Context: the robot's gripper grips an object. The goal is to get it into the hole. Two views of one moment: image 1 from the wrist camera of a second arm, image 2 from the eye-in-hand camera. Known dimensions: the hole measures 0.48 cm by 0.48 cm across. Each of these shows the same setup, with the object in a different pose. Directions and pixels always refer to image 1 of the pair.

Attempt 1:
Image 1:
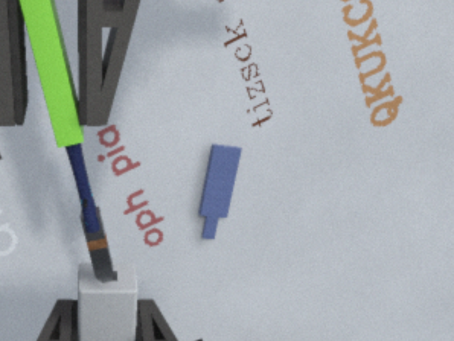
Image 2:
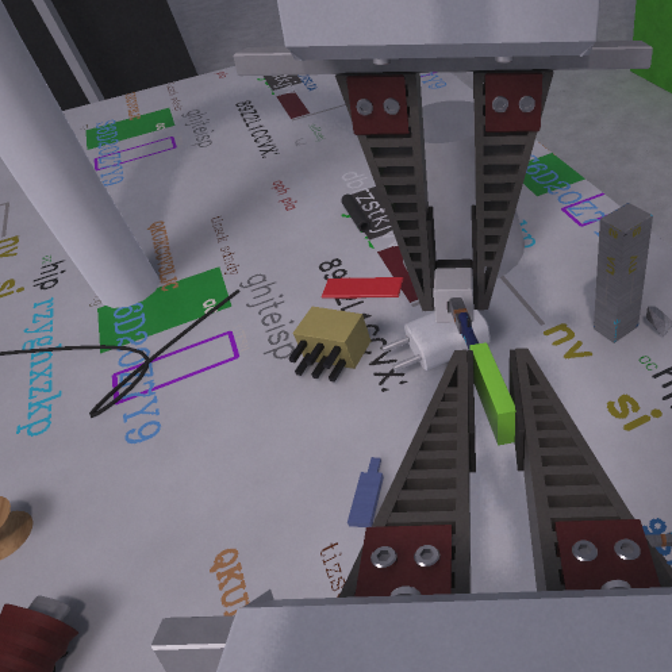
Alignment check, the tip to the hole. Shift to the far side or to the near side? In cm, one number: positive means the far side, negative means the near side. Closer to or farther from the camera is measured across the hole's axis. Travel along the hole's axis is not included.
0.34

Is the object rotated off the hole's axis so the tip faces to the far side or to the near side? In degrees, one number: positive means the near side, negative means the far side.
0

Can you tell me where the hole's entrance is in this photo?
(107, 276)

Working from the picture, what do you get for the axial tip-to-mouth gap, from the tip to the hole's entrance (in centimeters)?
0.08 cm

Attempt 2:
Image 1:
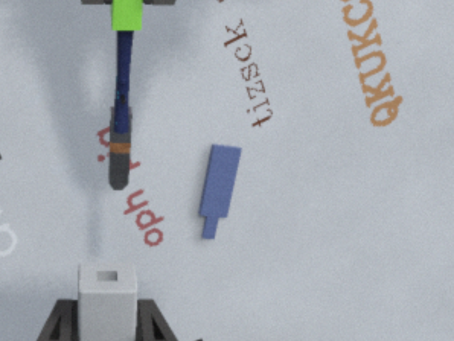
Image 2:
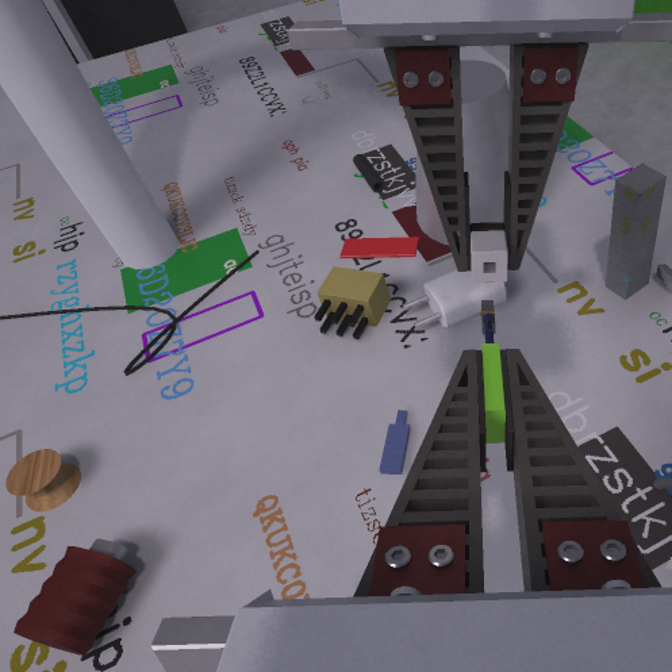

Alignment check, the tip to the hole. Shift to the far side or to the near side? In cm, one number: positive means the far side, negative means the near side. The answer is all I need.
-0.02

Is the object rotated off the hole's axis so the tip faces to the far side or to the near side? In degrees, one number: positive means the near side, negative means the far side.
-6

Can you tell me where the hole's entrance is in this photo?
(107, 276)

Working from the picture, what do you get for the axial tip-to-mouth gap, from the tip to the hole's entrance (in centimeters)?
2.19 cm

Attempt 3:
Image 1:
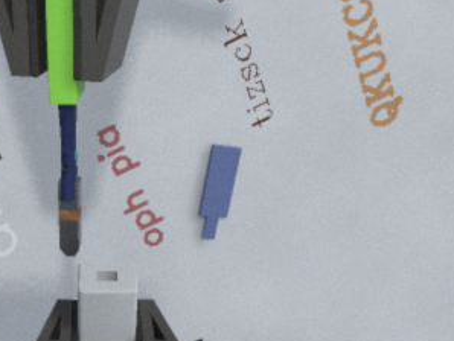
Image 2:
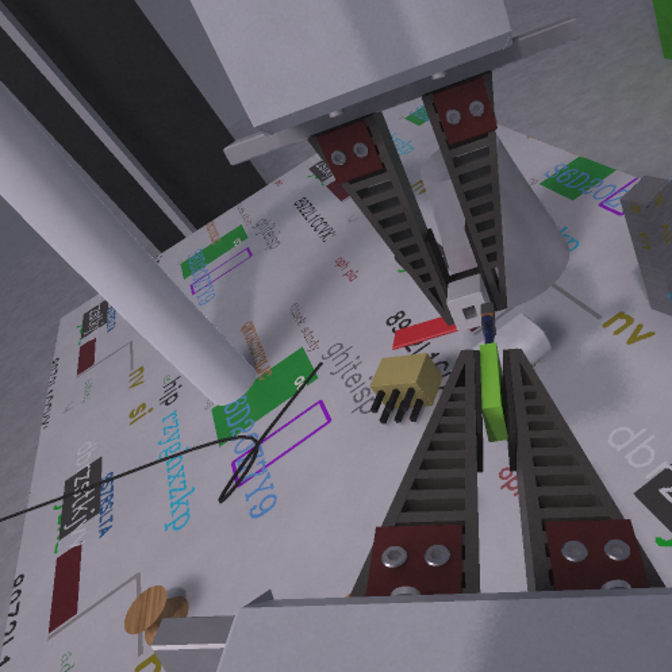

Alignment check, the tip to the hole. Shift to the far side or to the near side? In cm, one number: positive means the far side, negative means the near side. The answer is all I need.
0.53

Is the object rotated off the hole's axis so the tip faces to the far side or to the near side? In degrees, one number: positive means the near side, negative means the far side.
0

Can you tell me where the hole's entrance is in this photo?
(107, 276)

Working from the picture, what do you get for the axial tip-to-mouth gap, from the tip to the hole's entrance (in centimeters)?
0.85 cm
